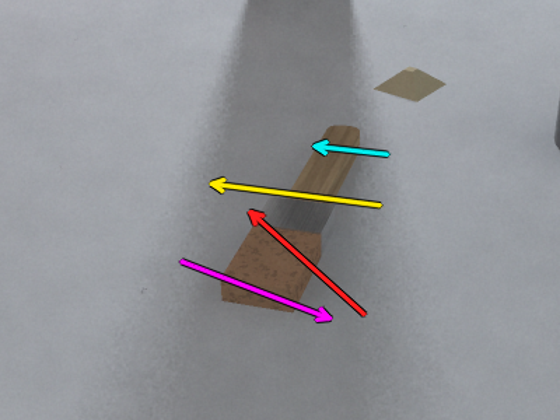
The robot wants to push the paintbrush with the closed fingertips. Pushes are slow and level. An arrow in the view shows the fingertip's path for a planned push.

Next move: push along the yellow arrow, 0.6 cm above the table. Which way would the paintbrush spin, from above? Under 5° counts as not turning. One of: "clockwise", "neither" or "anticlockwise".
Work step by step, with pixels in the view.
The push goes from (379, 205) to (212, 183).
In the view, it goes mostly left.
The center of mass is at (301, 214).
The push's line passes above the center of mass.
Pushing left, above the center of mass, turns it counterclockwise.
Answer: anticlockwise
